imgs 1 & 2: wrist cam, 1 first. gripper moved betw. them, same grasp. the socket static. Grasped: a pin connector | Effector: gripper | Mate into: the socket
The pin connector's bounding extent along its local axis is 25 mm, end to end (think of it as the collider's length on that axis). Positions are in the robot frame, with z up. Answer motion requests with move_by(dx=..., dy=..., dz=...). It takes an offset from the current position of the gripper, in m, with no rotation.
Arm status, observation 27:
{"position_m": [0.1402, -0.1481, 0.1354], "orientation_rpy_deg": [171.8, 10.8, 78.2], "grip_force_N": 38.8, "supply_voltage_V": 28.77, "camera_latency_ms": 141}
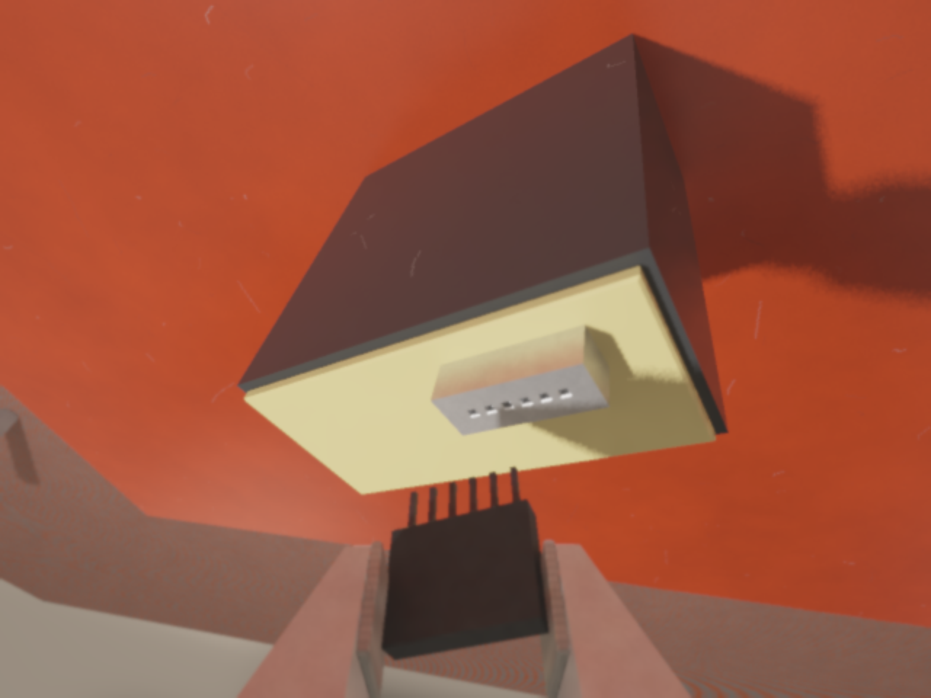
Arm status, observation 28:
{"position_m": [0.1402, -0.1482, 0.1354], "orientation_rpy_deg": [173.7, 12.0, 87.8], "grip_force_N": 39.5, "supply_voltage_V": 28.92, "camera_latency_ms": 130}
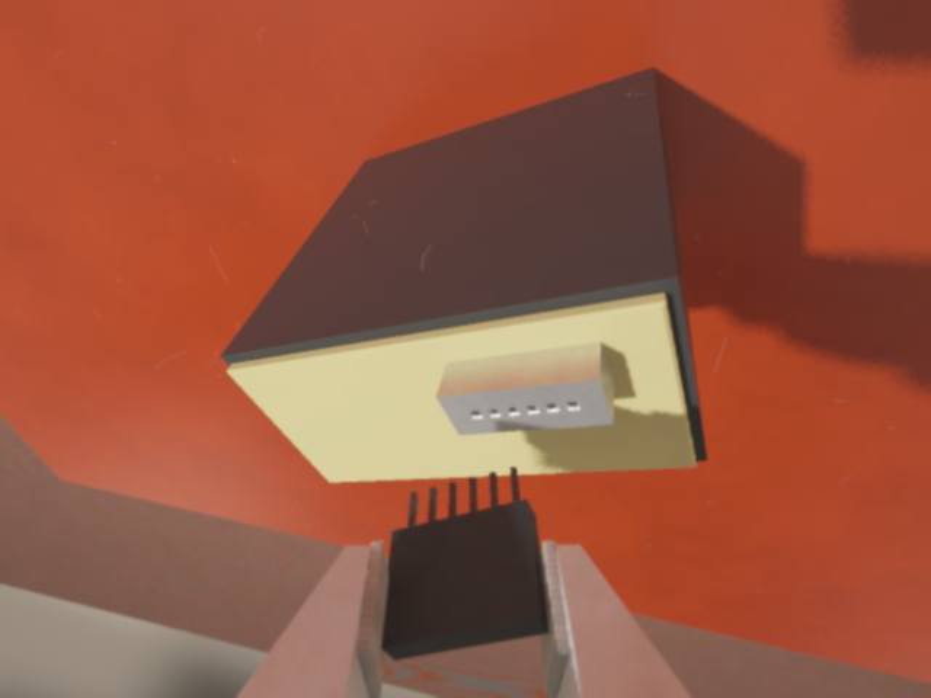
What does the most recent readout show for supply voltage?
28.92 V
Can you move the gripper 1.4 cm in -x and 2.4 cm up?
move_by(dx=-0.0140, dy=0.0000, dz=0.0240)
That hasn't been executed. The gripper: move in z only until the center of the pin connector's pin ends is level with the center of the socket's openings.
move_by(dx=0.0000, dy=0.0000, dz=-0.0125)
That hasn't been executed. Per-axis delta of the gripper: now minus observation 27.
[0.0000, -0.0001, 0.0000]
